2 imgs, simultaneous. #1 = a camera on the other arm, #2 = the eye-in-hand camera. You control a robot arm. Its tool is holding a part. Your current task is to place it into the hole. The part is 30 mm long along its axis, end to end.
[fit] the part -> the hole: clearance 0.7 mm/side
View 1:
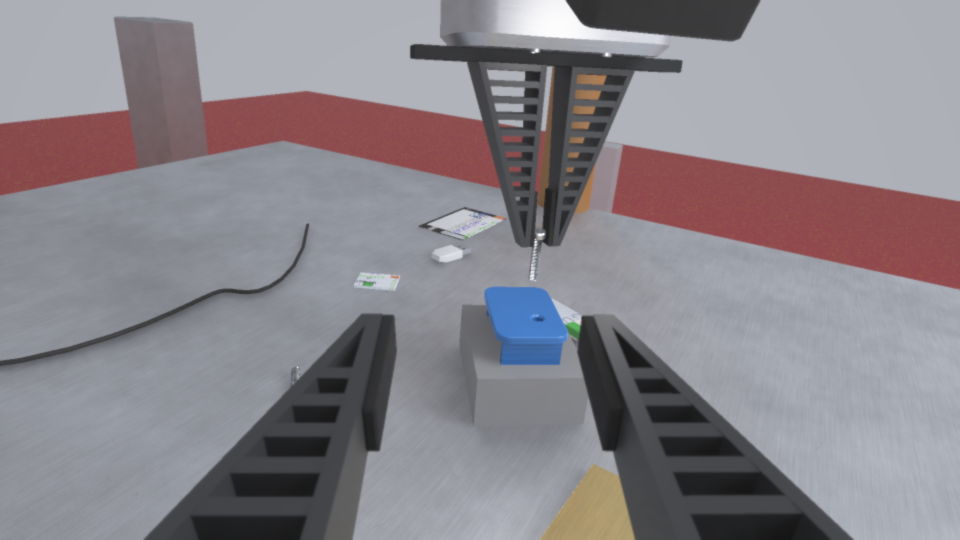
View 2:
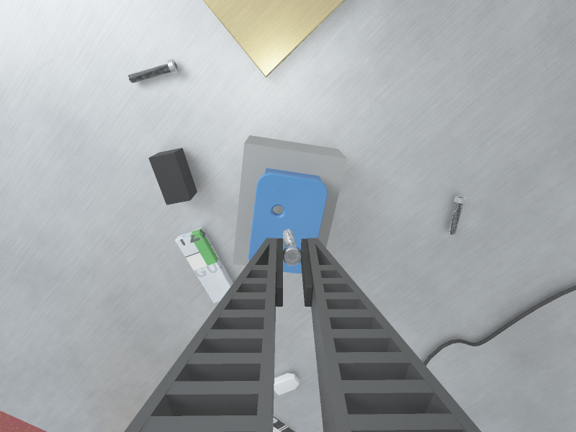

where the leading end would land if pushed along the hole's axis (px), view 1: (527, 316)
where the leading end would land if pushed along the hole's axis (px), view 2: (287, 214)
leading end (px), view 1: (532, 278)
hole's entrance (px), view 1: (537, 318)
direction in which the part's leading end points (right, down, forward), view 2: [-0.07, -0.26, 0.96]
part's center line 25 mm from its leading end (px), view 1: (537, 238)
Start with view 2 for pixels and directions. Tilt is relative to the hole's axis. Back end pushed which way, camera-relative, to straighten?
Away from the camera.
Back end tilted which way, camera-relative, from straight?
Toward the camera.
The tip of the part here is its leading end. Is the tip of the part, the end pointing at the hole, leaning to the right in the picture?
No
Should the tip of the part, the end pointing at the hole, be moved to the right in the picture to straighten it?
Yes
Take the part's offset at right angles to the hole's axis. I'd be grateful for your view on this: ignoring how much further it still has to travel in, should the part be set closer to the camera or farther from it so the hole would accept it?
closer
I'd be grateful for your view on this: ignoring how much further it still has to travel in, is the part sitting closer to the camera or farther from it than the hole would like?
farther
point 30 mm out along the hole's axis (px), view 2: (277, 235)
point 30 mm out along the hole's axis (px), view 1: (543, 268)
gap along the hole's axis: 23.5 mm
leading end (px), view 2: (287, 233)
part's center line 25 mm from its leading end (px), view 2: (291, 252)
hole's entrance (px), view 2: (278, 211)
